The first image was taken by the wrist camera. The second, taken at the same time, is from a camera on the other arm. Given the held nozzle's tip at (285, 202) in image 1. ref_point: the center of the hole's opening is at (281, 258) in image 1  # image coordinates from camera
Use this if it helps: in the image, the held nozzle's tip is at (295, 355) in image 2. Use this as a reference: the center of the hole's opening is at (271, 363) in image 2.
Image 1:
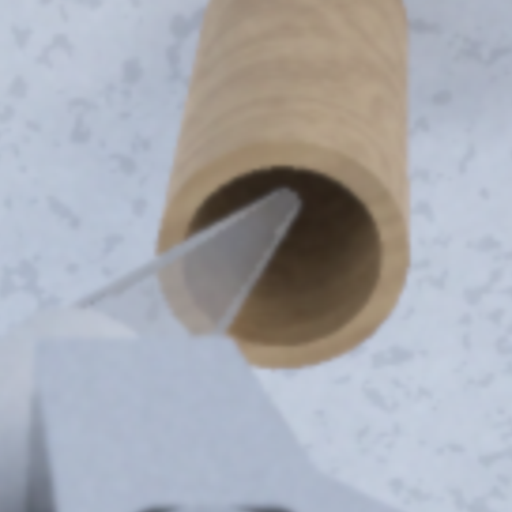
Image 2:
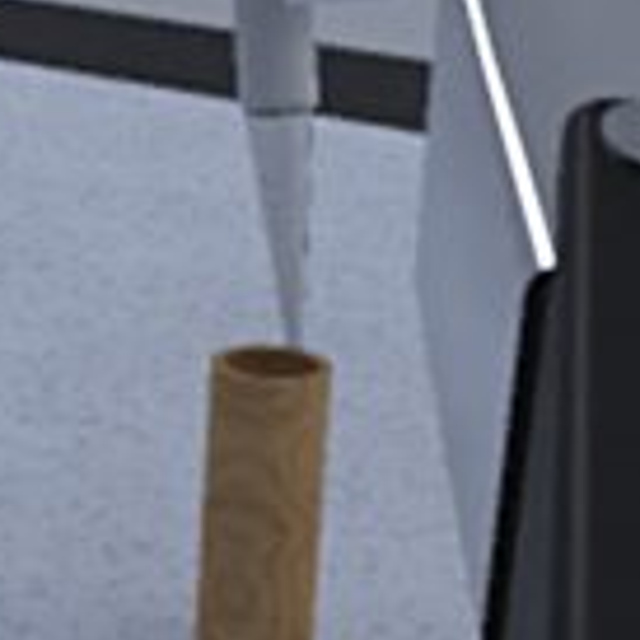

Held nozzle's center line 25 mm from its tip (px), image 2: (283, 181)
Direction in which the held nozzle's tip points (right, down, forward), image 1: [0.47, -0.45, 0.76]
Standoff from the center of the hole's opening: 0 mm
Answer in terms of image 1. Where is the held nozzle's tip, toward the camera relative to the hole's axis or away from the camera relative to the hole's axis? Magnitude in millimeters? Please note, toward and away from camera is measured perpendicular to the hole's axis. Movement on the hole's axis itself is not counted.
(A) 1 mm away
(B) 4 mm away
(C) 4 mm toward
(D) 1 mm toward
C
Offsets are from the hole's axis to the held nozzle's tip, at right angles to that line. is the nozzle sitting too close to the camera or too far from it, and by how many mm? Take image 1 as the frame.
too close to the camera, 4 mm
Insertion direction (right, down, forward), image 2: [-0.04, 0.97, 0.25]
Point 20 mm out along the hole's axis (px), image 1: (267, 396)
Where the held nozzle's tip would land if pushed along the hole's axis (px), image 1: (285, 200)
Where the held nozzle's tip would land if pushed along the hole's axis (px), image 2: (295, 358)
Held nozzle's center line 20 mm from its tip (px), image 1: (180, 303)
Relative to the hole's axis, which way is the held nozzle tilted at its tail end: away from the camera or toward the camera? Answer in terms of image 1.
Toward
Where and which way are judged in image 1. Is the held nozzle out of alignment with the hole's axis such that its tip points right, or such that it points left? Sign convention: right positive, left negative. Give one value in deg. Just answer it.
17
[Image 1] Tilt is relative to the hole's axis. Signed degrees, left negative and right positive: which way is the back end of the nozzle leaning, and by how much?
-17°
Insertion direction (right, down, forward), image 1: [0.20, -0.56, 0.80]
